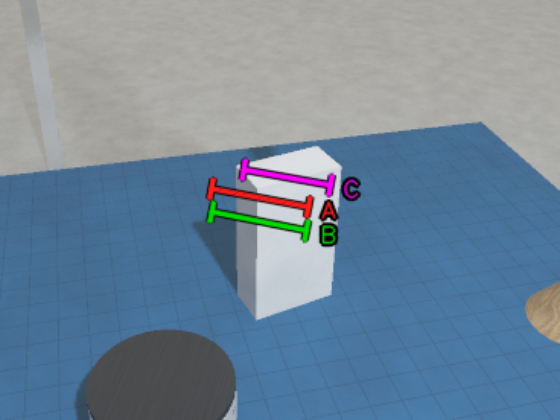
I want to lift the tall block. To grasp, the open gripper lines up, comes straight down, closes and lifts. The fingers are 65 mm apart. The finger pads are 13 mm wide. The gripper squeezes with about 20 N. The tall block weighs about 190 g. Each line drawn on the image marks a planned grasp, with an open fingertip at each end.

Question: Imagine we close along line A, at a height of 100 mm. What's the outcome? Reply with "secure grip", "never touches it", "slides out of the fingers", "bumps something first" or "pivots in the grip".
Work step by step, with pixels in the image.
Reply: Open fingertips: (211, 188) and (308, 206)
Way in: clear.
The fingers overlap it by 10 mm from their tips.
They meet a corner or a slope.
That's too steep for friction to hold.
Answer: slides out of the fingers
